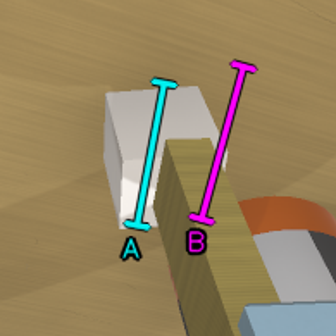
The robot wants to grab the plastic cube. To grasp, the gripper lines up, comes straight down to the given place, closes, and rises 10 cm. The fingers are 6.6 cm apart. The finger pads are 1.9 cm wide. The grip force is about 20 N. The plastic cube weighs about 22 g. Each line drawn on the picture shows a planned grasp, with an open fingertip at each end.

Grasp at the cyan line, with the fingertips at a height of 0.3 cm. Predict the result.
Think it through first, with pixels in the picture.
Open fingertips: [137, 225] and [164, 83]
Way in: clear.
The fingers overlap it by 2.6 cm from their tips.
Width at the pads: 2.8 cm
Once gripped, the pads press on it head-on.
Weight: about 22 g
Center of mass: [159, 156], 0.1 cm horizontally from the middle of where it's gripped
The pads can hold that.
Answer: It's held firmly, and lifts cleanly.
